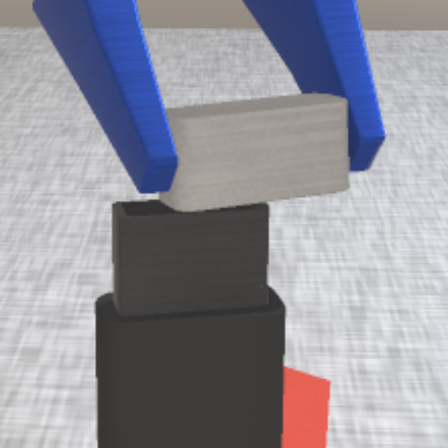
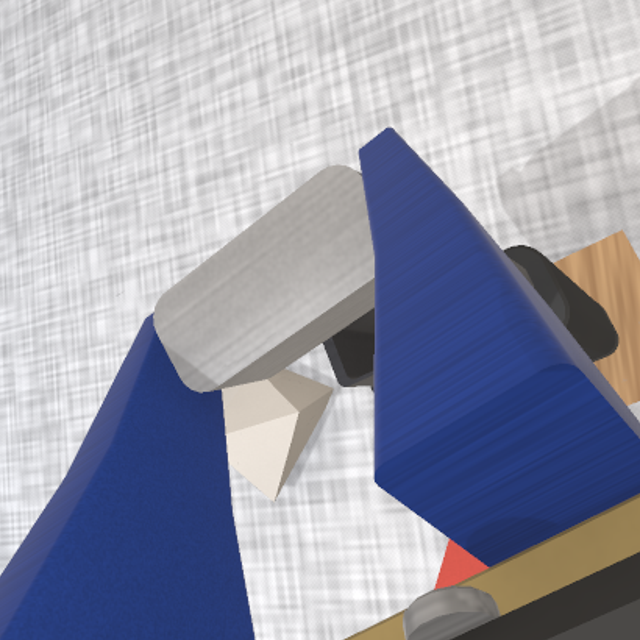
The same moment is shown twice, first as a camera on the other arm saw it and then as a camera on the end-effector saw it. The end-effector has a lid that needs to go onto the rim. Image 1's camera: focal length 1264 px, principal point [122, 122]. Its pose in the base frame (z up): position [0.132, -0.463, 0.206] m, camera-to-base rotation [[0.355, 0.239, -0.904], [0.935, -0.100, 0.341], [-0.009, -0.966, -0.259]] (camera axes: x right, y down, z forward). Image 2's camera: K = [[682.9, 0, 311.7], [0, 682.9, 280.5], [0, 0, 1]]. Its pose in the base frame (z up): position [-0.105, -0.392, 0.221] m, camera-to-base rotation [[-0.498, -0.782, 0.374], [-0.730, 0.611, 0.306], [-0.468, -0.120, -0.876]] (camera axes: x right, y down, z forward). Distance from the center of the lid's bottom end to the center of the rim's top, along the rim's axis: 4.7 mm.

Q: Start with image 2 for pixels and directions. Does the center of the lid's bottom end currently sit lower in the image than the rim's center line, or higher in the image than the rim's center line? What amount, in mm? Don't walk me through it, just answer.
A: Higher, 1.5 mm

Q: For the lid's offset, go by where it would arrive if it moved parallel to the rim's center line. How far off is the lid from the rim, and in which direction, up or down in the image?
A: 1.5 mm up

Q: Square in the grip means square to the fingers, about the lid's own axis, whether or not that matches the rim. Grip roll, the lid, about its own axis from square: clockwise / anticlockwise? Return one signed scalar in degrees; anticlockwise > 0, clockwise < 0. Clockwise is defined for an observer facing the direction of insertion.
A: 0

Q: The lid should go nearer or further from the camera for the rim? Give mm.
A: Nearer, 13.9 mm.

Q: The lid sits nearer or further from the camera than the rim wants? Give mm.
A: Further, 13.9 mm.

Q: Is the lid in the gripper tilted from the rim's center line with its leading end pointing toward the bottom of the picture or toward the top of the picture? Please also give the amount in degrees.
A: Up, 4°

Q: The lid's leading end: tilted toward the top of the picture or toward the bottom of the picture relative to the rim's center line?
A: Up

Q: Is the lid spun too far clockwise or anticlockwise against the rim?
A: anticlockwise

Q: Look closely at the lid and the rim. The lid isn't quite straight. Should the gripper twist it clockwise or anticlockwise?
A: clockwise

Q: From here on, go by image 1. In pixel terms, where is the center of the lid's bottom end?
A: [254, 194]

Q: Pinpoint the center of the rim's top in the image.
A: [190, 205]

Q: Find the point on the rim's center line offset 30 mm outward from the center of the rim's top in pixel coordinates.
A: [190, 53]

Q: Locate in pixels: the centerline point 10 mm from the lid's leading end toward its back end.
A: [252, 141]

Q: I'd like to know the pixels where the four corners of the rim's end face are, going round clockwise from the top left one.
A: [110, 202], [257, 193], [271, 208], [118, 218]

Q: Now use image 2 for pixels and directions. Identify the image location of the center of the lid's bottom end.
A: [318, 286]

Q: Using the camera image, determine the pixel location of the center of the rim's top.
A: [414, 319]

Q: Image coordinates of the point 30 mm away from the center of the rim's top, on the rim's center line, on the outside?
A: [318, 299]

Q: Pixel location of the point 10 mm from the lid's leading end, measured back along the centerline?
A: [289, 284]

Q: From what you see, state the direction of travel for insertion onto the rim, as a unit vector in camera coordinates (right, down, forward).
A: [0.47, 0.12, 0.88]

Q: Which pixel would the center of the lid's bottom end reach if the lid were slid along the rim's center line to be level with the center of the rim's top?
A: [332, 290]

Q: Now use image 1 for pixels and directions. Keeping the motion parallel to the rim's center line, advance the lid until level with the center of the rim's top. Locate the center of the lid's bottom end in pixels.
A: [254, 218]
